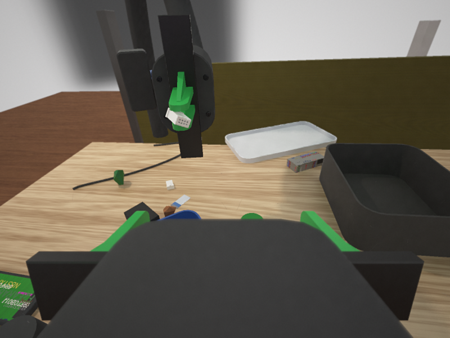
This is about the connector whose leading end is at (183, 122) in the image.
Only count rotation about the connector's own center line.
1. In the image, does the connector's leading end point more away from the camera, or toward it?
toward
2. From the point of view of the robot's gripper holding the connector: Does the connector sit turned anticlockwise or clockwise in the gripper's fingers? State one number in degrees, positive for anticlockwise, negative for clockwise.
30
